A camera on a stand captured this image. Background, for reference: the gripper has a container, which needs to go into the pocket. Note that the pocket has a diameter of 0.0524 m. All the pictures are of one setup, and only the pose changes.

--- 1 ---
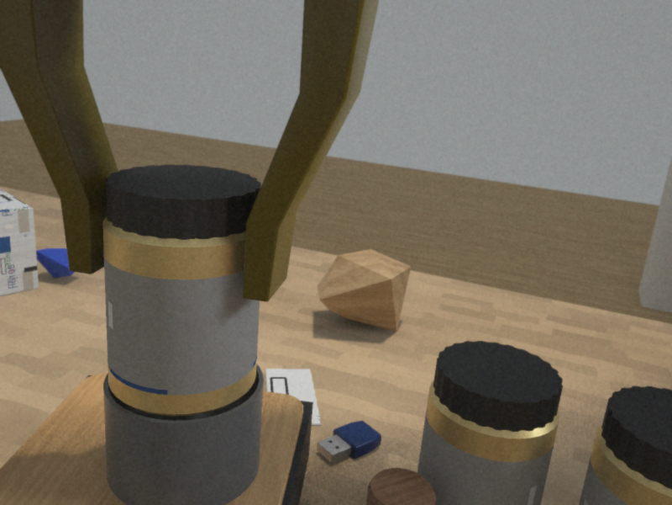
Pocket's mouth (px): (185, 378)
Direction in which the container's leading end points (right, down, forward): [-0.08, 0.95, 0.31]
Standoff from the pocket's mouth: 0.0003 m

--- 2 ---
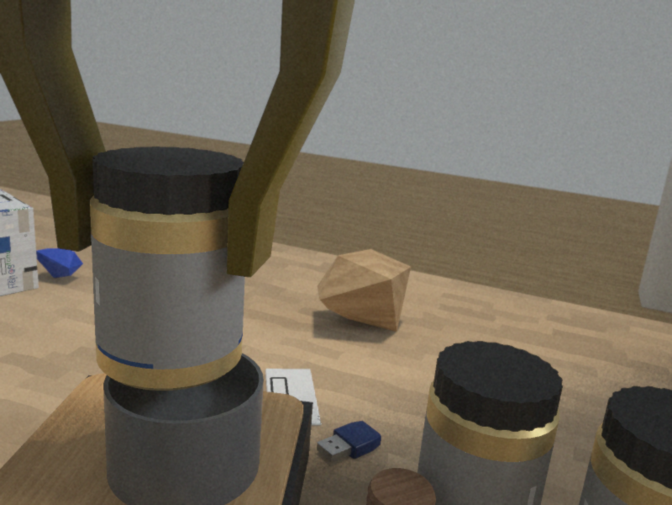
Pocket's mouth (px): (185, 378)
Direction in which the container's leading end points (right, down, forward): [-0.08, 0.95, 0.31]
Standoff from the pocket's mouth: 0.0054 m

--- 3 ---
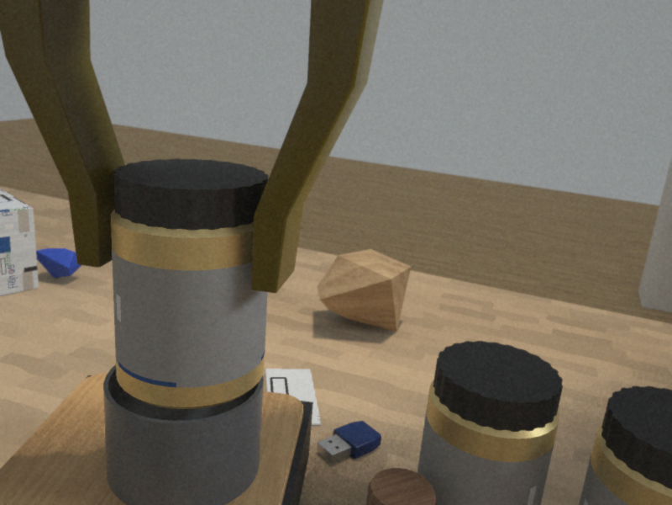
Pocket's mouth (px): (185, 378)
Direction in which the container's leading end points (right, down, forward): [-0.07, 0.95, 0.30]
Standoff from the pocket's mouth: 0.0028 m

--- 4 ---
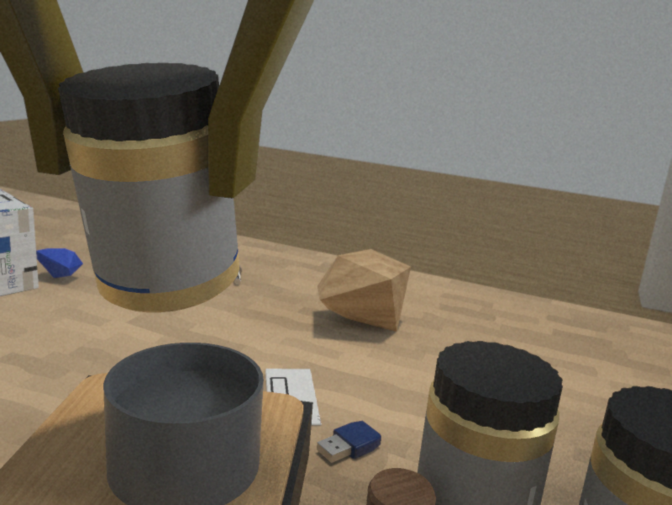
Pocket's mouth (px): (185, 378)
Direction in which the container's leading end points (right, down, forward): [0.01, 0.88, 0.47]
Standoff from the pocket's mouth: 0.0318 m

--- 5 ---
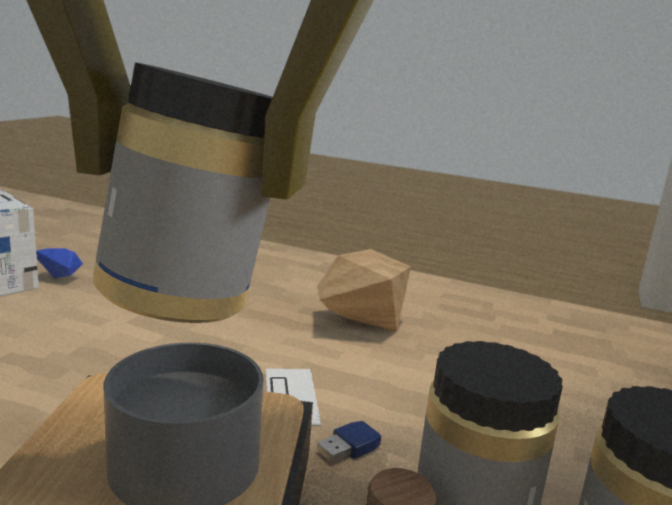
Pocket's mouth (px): (185, 378)
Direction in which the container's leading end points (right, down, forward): [-0.25, 0.94, 0.22]
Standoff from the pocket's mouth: 0.0325 m

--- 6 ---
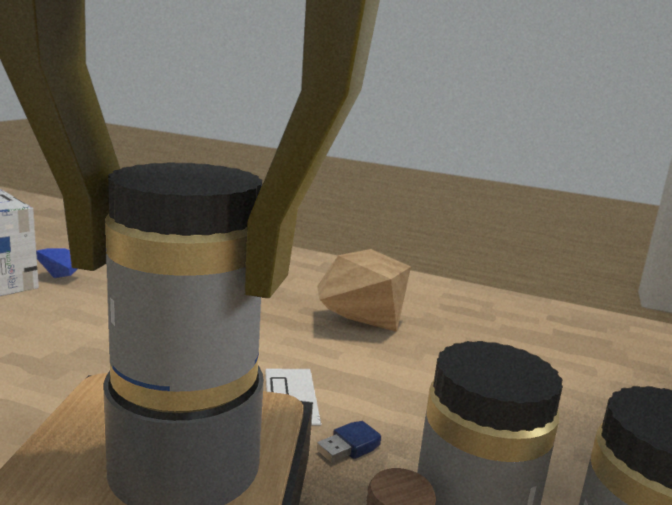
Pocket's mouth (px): (185, 378)
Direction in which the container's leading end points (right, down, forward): [-0.08, 0.95, 0.31]
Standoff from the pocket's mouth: 0.0011 m

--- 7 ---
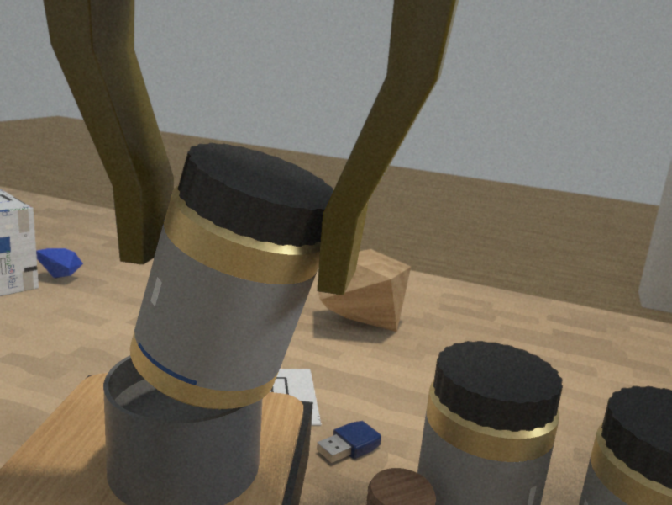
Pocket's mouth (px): (185, 378)
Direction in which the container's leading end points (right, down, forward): [-0.34, 0.87, 0.35]
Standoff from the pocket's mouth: 0.0087 m

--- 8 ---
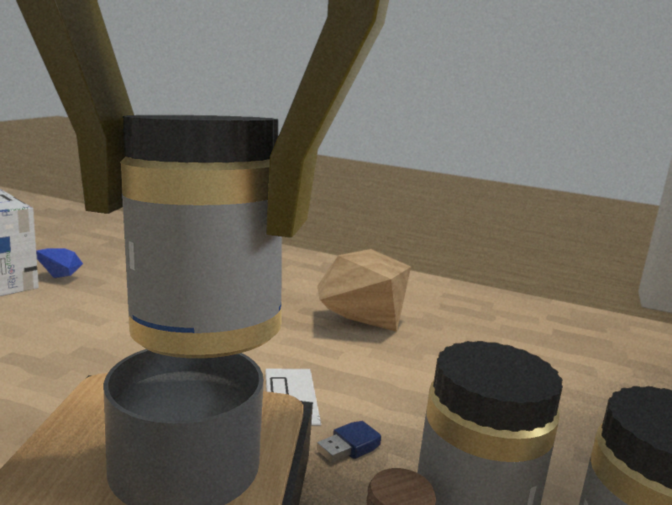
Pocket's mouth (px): (185, 378)
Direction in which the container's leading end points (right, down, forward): [-0.02, 0.97, 0.22]
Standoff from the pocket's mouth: 0.0205 m
